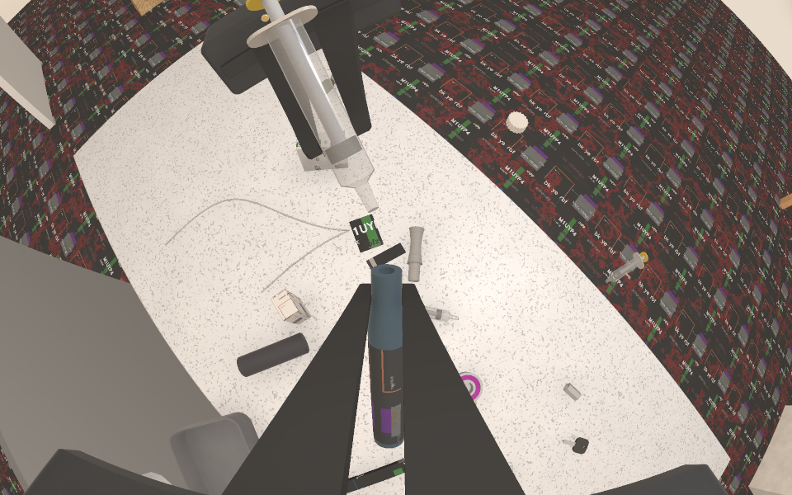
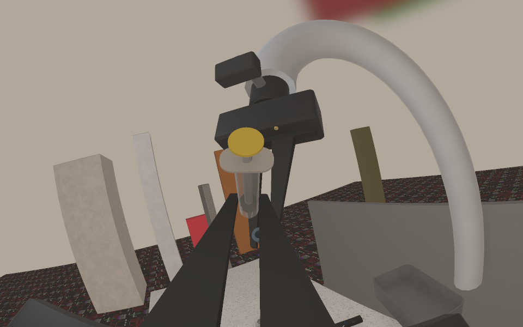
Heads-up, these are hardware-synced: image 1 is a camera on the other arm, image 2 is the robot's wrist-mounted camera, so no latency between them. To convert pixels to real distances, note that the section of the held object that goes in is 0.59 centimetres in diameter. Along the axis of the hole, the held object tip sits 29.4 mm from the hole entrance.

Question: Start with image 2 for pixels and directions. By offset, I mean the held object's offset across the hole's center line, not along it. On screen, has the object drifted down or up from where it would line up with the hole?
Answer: Up
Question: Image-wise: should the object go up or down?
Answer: Down
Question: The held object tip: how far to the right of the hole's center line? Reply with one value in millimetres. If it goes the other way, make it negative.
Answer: 5
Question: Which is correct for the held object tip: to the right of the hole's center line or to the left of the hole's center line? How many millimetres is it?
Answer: Right, 5 mm
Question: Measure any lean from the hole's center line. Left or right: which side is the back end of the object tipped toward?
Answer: Right
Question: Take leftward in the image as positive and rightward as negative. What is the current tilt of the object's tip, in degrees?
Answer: 25°
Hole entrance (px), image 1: [386, 270]
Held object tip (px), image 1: [373, 209]
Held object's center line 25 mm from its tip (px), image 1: [344, 152]
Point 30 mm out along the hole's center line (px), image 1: [385, 203]
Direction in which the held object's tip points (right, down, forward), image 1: [0.42, 0.84, 0.34]
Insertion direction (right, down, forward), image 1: [0.00, 0.93, 0.36]
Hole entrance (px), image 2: [258, 234]
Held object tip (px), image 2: [249, 215]
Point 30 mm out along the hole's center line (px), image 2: [243, 224]
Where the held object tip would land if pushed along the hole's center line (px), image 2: [263, 226]
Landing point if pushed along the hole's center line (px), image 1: [375, 277]
